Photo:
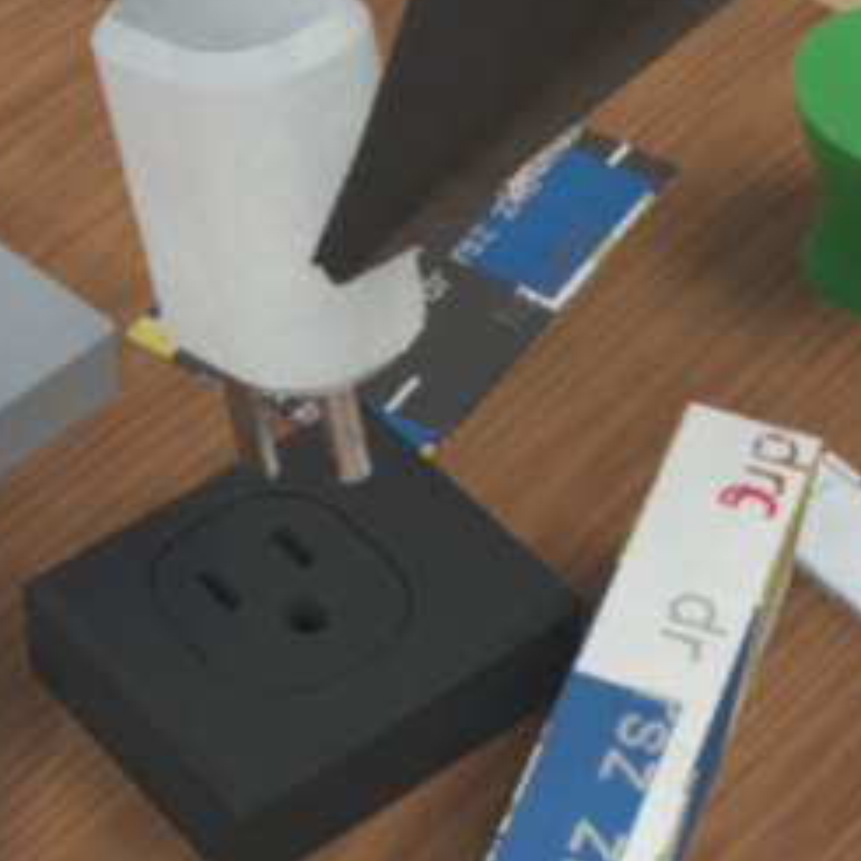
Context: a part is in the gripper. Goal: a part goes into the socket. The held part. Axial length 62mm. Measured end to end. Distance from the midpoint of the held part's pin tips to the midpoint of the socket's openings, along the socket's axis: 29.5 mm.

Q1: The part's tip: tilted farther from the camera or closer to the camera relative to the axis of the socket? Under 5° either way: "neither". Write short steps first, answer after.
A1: If it were straight, the part would be seen about 43° from end-on
It's seen about 58° from end-on
Its back end leans 58 - 43 = 15° farther from the camera, so its tip points closer to the camera
Answer: Closer

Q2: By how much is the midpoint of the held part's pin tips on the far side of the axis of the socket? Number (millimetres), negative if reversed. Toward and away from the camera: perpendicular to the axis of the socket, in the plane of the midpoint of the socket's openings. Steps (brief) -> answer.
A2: Tip at x=323, y=459, socket at x=280, y=590
Gap along the axis ≈ 29.5 mm
Pushed straight in, it lands at x=317, y=609
Its miss has a component of 18.2 px closer to the camera
Scale that way ≈ 5.63 px/mm
Offset = 18.2 / 5.63 = 3.2 mm
Answer: -3.2

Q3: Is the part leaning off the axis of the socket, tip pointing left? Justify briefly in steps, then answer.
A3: Tip at x=323, y=459
50 mm back along its center line: x=243, y=97
If it were straight, that would be at x=336, y=149
The difference has a component of 95.2 px left
At about 8.88 px/mm, that's 95.2 / 8.88 = 10.7 mm
Its back end leans asin(10.7 / 50) = 12° that way, so its tip points right
Answer: No

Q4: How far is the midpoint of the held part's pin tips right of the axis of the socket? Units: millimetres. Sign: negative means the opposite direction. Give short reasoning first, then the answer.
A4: Tip at x=323, y=459, socket at x=280, y=590
Gap along the axis ≈ 29.5 mm
Pushed straight in, it lands at x=317, y=609
Its miss has a component of 37.7 px right
Scale that way ≈ 7.37 px/mm
Offset = 37.7 / 7.37 = 5.1 mm
Answer: 5.1
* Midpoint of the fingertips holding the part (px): x=256, y=106
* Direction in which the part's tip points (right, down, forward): [0.21, 0.77, 0.60]
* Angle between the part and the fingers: 37°
